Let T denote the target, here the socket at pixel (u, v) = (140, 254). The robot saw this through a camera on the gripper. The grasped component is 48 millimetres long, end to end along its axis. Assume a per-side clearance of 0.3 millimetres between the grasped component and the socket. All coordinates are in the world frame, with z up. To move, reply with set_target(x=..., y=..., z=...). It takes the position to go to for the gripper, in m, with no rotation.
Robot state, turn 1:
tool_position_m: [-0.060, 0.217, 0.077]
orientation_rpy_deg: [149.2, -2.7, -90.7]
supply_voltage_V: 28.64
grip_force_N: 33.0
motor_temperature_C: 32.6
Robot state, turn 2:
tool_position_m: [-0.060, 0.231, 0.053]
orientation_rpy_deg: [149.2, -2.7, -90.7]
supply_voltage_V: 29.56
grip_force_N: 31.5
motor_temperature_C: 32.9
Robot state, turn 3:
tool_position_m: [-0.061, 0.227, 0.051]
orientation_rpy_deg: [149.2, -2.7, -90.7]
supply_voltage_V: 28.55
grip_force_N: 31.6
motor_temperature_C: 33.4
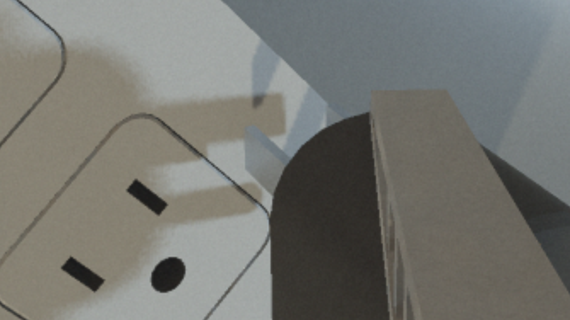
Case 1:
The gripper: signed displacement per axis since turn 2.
[-0.001, -0.004, -0.002]

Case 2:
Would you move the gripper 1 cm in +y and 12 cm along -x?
set_target(x=-0.181, y=0.237, z=0.051)

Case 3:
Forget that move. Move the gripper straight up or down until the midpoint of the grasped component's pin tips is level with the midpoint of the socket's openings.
set_target(x=-0.061, y=0.227, z=0.047)
